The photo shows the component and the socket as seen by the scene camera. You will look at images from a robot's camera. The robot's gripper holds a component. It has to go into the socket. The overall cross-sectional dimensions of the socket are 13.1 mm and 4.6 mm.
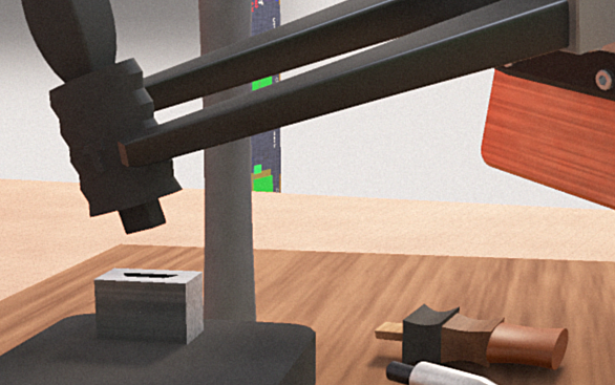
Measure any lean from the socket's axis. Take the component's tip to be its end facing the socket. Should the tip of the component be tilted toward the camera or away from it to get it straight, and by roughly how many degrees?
Away from the camera, 4°
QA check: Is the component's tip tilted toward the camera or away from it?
The tip is tilted 4° toward the camera.
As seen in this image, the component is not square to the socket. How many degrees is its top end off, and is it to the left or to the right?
17 degrees, to the left
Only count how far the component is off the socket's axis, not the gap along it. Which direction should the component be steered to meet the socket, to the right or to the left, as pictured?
It should be steered to the right.
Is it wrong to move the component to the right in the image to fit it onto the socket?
No
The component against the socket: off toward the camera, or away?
toward the camera
